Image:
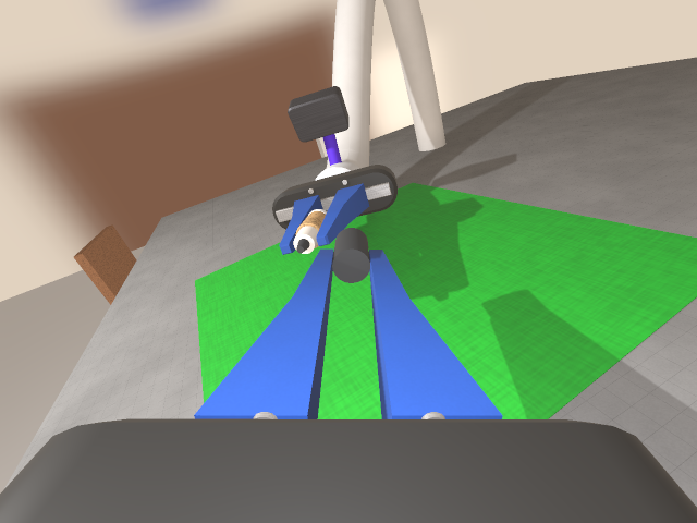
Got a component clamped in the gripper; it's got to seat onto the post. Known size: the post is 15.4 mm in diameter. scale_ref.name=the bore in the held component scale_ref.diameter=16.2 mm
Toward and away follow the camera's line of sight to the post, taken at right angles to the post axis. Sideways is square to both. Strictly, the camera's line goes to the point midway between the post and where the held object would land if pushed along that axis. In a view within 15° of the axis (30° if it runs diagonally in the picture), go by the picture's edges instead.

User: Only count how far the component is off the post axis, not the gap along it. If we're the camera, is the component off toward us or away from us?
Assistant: toward us
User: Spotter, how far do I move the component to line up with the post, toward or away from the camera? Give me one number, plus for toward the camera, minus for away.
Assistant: -22.5 mm
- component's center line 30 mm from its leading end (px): (351, 265)
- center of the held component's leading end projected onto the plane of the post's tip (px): (353, 238)
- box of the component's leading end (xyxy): [335, 227, 367, 257]
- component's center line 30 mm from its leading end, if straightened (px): (345, 263)
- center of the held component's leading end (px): (351, 242)
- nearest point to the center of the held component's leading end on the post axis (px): (296, 254)
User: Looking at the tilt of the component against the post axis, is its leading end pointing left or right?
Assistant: left
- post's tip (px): (300, 249)
